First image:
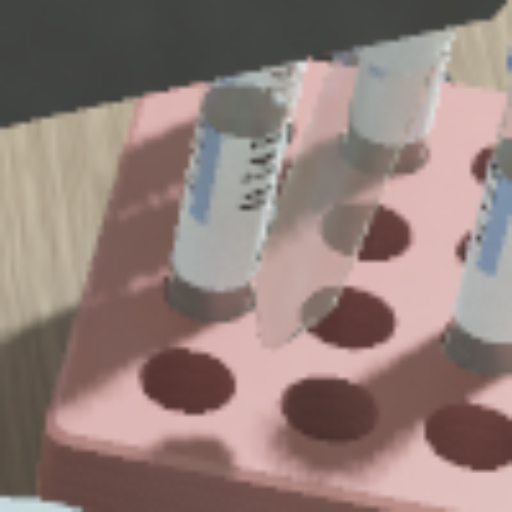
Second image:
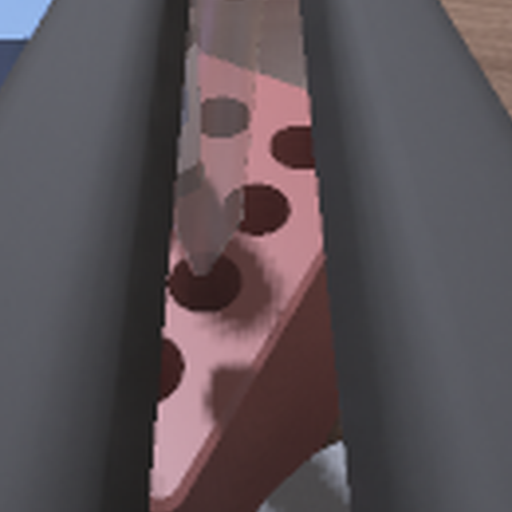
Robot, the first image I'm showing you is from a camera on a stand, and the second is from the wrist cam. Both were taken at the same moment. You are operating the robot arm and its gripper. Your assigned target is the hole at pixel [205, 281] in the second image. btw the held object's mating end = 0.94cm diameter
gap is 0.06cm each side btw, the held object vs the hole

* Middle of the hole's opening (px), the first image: (329, 408)
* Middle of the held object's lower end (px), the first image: (271, 341)
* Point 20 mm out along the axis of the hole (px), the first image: (360, 273)
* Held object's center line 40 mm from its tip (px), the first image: (381, 70)
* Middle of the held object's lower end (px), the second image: (199, 268)
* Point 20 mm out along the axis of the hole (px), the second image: (202, 170)
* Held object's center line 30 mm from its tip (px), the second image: (219, 66)
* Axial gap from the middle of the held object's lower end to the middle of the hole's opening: 12 mm
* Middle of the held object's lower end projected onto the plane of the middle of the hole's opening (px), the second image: (202, 334)
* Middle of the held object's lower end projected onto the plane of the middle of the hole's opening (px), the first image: (254, 419)
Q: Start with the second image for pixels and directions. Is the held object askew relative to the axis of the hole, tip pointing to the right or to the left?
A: Left
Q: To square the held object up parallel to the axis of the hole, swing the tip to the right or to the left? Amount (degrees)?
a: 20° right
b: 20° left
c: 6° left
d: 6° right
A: d
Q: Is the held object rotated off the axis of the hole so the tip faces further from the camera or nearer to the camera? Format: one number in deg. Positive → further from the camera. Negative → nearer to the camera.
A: -5
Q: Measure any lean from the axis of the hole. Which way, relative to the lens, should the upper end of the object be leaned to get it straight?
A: Toward the lens
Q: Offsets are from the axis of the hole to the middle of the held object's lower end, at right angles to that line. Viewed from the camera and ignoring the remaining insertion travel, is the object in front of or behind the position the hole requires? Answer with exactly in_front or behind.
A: in_front
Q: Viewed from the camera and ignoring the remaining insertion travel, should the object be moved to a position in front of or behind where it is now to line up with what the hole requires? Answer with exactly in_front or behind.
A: behind
